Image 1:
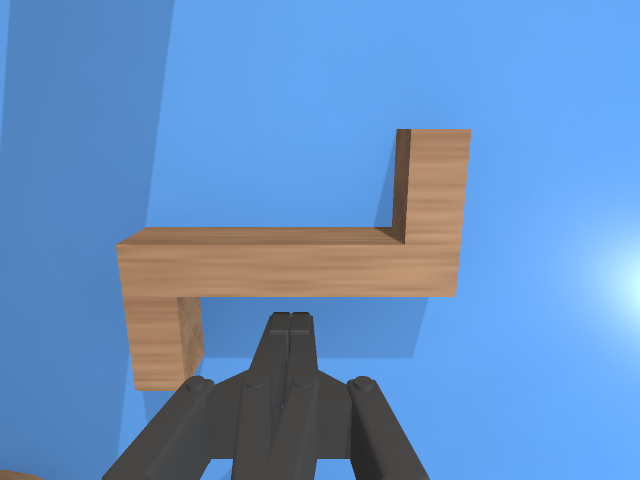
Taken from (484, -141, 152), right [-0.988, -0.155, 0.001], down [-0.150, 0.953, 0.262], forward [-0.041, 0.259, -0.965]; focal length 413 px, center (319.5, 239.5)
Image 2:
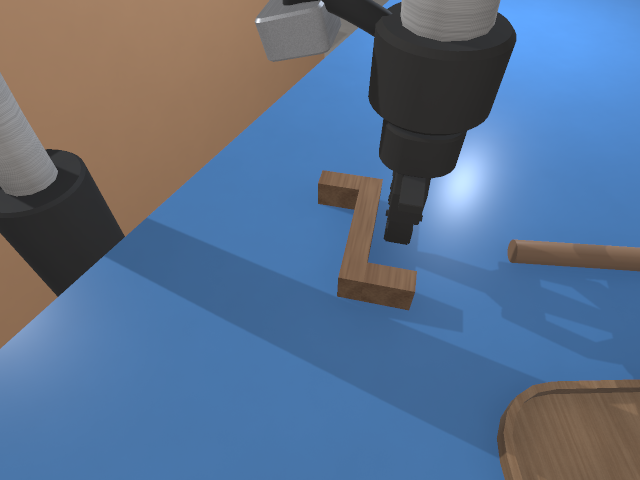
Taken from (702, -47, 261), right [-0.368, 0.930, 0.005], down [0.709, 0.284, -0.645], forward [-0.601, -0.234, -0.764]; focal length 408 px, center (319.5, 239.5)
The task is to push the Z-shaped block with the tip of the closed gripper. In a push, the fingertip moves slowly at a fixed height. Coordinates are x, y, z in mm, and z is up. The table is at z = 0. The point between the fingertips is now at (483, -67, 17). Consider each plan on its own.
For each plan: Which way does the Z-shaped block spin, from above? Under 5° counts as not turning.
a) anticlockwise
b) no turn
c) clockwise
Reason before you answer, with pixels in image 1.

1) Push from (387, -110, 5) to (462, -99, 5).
Center of mass: (291, 259)
Path: (566, 253) to (361, 253)
The line of the push goes through the center of mass.
That leaves almost no lever to turn it.
Answer: b

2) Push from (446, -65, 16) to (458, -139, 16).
Center of mass: (291, 259)
Path: (390, 354) to (401, 145)
Looking along the push, its line passes 36 mm right of the center of mass.
Pushing on the right turns it counterclockwise.
Answer: a

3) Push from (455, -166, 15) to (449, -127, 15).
Center of mass: (291, 259)
Path: (427, 59) to (419, 187)
Looking along the push, its line passes 43 mm left of the center of mass.
Pushing on the left turns it clockwise.
Answer: c

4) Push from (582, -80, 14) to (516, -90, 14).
Center of mass: (291, 259)
Path: (16, 260) to (207, 260)
The line of the push goes through the center of mass.
That leaves almost no lever to turn it.
Answer: b

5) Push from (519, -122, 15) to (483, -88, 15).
Center of mass: (291, 259)
Path: (206, 167) to (301, 282)
Looking along the push, its line passes 2 mm right of the center of mass.
The fingertip meets that side 37° from head-on, so it slides along it, and the force ends up right of the center of mass.
That turns it counterclockwise.
Answer: a

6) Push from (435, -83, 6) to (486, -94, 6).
Center of mass: (291, 259)
Path: (422, 303) to (296, 255)
The line of the push goes through the center of mass.
The fingertip meets that side 68° from head-on, so it slides along it, and the force ends up right of the center of mass.
That turns it counterclockwise.
Answer: a
